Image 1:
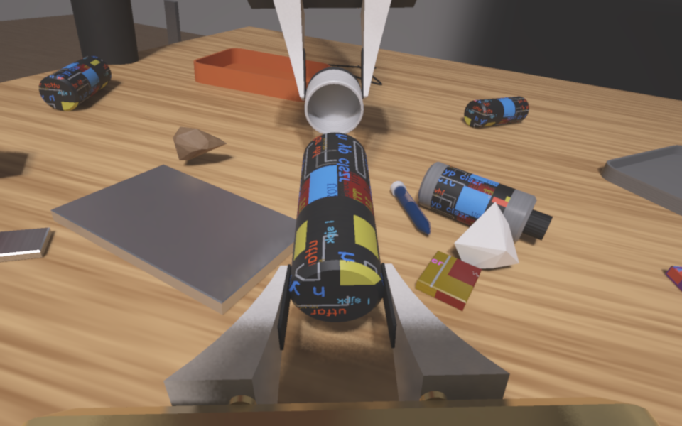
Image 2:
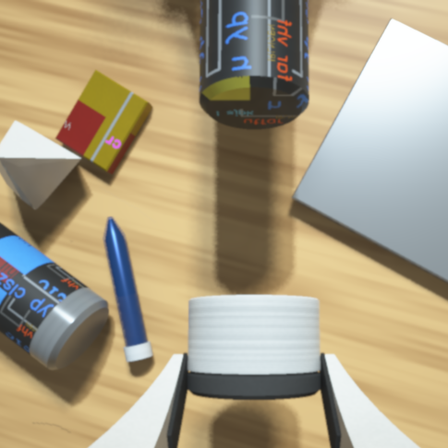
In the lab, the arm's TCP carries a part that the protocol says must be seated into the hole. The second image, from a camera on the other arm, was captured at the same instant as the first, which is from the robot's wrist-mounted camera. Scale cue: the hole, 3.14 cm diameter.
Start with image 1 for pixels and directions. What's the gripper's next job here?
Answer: It's lined up and straight, so guide it straight in.

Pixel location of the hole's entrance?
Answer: (334, 110)

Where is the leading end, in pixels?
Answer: (334, 158)

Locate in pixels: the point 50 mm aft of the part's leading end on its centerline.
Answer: (335, 229)

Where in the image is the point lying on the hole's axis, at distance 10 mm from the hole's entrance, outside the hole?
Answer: (334, 118)

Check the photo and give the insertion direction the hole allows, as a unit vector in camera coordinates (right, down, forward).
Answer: [-0.02, -0.64, 0.77]

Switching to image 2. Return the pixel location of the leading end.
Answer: (254, 110)

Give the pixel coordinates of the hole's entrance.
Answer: (254, 299)

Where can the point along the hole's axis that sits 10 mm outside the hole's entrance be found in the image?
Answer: (254, 262)

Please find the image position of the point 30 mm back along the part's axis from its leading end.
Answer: (254, 9)

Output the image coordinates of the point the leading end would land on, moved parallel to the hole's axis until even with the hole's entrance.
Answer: (254, 300)

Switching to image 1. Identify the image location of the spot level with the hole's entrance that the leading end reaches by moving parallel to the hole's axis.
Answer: (334, 110)
